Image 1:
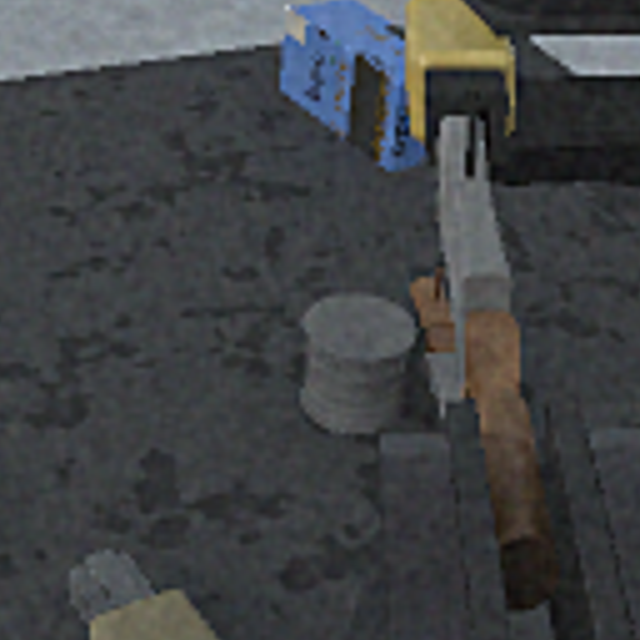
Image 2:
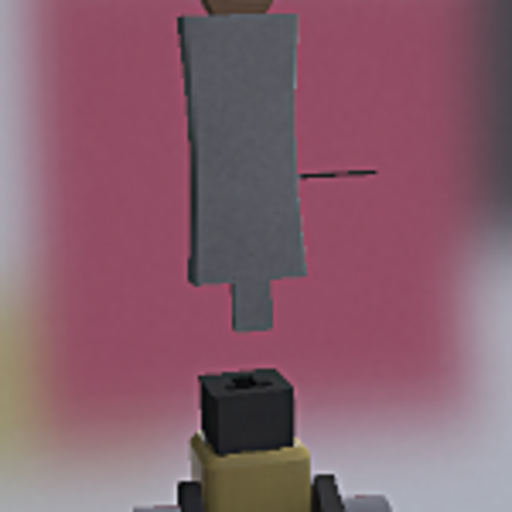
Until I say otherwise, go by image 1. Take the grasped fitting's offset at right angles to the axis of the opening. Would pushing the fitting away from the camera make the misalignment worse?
No
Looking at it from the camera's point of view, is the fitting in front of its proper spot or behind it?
front
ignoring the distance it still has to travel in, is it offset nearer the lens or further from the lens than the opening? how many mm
nearer the lens, 1.5 mm
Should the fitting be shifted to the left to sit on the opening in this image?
No
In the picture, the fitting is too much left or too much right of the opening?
Too much left
